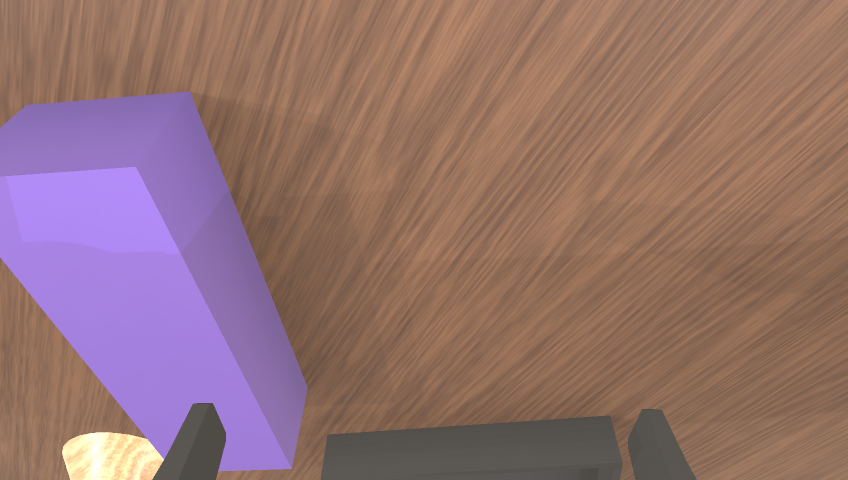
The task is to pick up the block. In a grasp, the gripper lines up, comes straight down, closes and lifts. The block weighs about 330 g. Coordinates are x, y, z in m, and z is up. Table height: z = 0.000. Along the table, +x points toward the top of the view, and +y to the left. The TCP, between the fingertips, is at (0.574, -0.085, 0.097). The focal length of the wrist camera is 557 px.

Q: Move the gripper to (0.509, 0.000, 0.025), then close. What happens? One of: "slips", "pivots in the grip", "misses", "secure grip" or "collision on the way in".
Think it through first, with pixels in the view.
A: Open fingertips: (96, 339) and (324, 343)
Their height above the table: 0.025 m
Way in: clear.
The fingers overlap it by 0.017 m from their tips.
Width at the pads: 0.055 m
Once gripped, the pads press on it about 5° from head-on.
Weight: about 330 g
Center of mass: (180, 316), 0.010 m horizontally from the middle of where it's gripped
The pads can hold that.
Answer: secure grip

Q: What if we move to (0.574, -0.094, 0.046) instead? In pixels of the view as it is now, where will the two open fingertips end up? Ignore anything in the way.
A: (302, 258) and (617, 262)

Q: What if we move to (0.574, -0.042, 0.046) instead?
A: (122, 255) and (434, 259)

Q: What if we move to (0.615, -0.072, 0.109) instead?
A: (44, 343) and (639, 351)

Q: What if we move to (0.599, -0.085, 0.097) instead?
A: (187, 345) and (668, 352)
